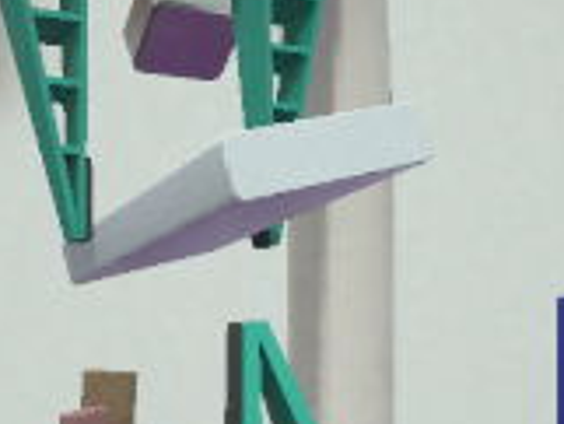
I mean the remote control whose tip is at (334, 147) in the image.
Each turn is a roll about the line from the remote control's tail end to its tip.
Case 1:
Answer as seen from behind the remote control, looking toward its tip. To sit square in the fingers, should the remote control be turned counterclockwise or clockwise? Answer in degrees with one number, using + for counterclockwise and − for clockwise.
14
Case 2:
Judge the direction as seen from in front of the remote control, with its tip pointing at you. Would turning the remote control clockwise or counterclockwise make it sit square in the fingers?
clockwise
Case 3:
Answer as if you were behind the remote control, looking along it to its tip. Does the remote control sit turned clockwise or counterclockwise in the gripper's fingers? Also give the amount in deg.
clockwise, 14°
